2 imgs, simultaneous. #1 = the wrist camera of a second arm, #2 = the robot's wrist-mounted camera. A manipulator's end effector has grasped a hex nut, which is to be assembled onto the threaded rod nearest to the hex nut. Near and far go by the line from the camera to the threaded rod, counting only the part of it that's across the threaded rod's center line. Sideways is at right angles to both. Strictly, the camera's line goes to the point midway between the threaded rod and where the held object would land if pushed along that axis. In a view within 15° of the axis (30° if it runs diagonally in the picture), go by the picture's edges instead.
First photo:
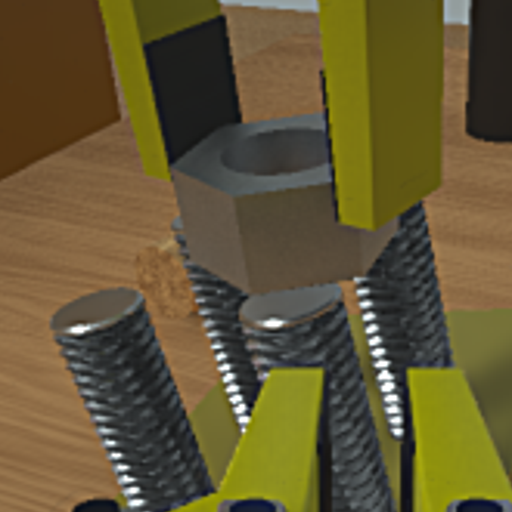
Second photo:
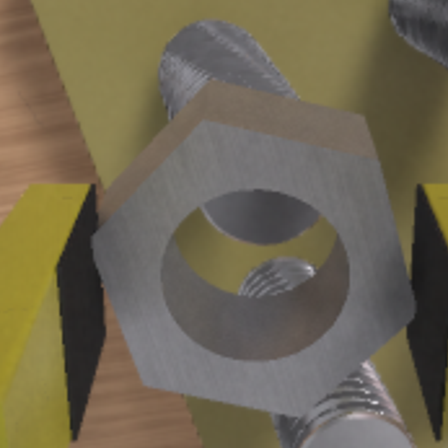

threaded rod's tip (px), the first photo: (289, 298)
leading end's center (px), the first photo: (295, 245)
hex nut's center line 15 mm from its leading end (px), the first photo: (285, 177)
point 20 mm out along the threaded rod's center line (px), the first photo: (264, 210)
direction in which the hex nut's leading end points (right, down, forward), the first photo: [0.08, 0.77, 0.63]
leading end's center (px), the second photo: (255, 221)
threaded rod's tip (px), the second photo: (267, 179)
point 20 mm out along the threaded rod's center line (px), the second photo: (292, 225)
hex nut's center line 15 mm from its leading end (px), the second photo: (255, 262)
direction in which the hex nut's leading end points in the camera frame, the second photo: [0.00, -0.43, 0.90]
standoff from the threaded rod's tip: 0.0115 m
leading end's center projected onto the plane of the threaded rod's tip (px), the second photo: (243, 194)
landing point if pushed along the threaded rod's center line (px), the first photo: (308, 295)

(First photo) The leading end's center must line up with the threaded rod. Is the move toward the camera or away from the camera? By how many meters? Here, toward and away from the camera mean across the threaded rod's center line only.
0.0012 m away

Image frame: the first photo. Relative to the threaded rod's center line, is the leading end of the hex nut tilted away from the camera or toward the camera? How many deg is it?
7 deg away

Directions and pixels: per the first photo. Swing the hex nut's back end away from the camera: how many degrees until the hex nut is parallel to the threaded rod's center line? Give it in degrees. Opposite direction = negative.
7

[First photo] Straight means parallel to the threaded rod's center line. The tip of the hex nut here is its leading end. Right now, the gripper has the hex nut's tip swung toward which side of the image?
Left

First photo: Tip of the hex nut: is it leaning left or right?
Left.

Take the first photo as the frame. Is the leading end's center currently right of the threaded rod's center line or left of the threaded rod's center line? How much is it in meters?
0.0043 m right

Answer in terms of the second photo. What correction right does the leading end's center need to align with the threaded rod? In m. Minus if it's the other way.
0.0045

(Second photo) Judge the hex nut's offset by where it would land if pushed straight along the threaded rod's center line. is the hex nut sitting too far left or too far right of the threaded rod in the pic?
too far left
